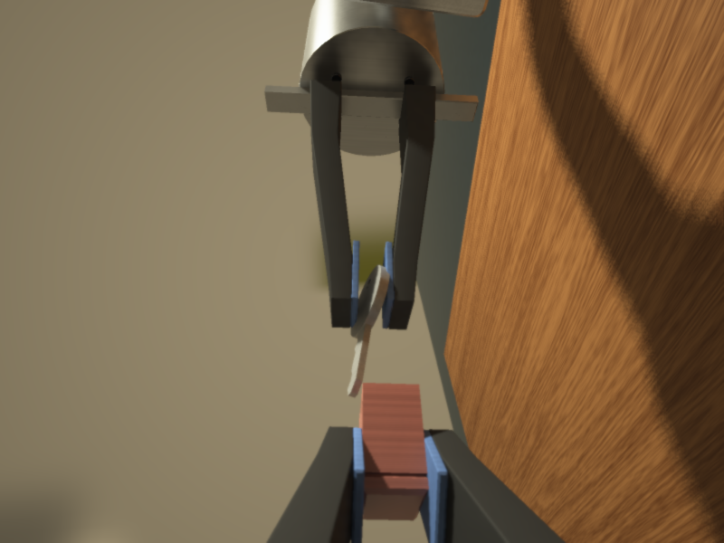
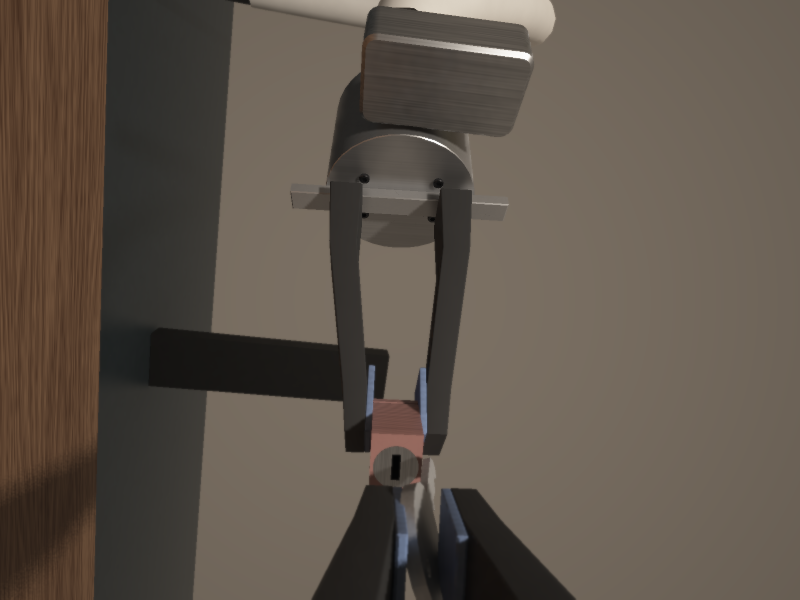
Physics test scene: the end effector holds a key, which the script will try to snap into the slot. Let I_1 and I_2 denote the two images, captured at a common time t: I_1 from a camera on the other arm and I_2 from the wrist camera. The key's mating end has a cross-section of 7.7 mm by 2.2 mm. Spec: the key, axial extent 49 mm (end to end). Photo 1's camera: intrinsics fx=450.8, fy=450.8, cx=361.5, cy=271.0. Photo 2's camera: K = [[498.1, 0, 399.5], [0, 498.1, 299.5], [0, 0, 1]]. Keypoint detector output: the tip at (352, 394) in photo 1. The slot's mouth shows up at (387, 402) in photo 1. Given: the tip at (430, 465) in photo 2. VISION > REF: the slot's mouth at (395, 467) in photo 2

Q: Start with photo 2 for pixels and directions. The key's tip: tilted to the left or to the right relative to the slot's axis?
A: right
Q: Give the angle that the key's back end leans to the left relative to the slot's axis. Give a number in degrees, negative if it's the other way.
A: +8
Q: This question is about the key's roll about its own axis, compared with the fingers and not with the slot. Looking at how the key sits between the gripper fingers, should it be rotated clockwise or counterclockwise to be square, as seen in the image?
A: Clockwise
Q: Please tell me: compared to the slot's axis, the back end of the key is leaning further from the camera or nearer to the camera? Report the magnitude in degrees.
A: nearer, 1 degree
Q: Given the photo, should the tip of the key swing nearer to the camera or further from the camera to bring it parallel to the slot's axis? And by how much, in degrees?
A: nearer, 1 degree
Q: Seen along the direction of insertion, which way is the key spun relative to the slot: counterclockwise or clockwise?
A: It's spun counterclockwise.
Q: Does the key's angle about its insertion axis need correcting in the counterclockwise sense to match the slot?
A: No.
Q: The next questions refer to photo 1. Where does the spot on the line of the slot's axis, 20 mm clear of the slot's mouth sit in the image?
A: (385, 345)
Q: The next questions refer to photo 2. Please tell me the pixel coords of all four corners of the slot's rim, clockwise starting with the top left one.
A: (391, 454), (401, 454), (399, 480), (390, 479)
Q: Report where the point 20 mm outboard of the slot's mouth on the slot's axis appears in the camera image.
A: (397, 506)
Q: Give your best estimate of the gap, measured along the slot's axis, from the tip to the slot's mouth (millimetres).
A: 1.1 mm
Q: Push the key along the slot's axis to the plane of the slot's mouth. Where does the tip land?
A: (430, 463)
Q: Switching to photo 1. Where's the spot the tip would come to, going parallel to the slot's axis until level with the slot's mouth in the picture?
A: (352, 398)
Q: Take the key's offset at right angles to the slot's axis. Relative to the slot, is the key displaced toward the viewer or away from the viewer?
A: Toward the viewer
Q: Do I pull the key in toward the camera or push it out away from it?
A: Push it out away from the camera, 2.4 mm.
